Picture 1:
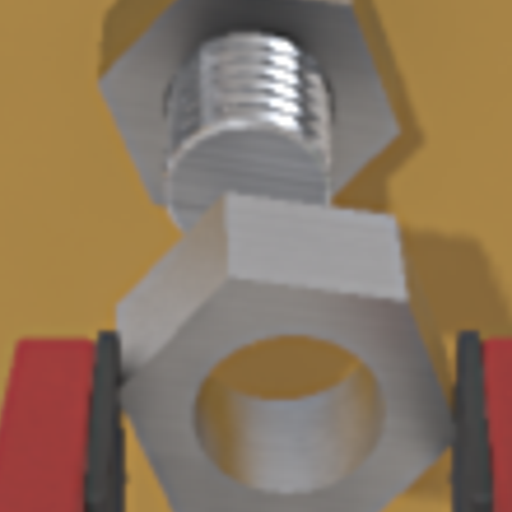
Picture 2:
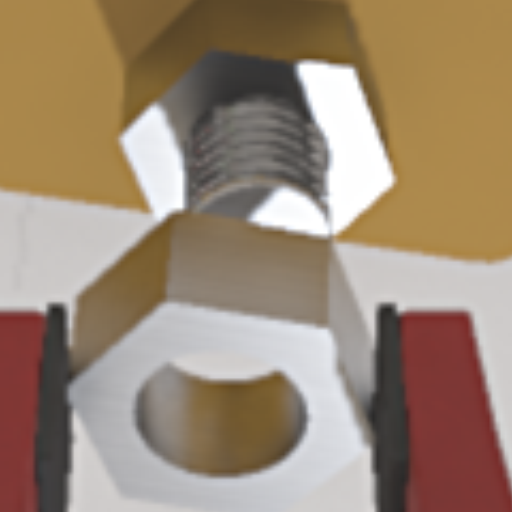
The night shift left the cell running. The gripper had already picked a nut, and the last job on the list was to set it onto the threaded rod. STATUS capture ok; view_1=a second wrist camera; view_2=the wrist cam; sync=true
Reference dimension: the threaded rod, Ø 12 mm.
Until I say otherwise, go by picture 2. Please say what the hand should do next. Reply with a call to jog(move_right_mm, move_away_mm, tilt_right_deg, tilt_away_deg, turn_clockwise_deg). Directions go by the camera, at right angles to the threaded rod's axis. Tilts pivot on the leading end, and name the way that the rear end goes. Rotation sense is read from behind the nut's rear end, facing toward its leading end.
jog(2.4, 2.4, 3, -3, 0)
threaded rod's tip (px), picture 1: (247, 193)
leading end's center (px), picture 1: (282, 325)
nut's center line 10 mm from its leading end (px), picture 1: (289, 413)
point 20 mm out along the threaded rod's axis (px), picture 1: (243, 370)
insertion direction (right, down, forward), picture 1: [0.00, -0.64, 0.77]
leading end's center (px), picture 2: (227, 319)
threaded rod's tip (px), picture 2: (258, 243)
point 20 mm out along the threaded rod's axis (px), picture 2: (261, 414)
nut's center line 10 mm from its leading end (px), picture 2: (221, 414)
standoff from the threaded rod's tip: 12 mm
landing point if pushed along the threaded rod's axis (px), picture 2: (226, 219)
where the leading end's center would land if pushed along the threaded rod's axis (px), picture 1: (283, 221)
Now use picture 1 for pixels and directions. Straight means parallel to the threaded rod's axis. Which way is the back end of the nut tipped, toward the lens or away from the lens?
Toward the lens
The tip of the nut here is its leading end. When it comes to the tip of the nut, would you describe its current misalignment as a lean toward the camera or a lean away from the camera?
Away
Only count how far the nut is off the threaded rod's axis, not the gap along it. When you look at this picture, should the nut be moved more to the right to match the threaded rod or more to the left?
left
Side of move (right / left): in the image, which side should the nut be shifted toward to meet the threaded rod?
Left
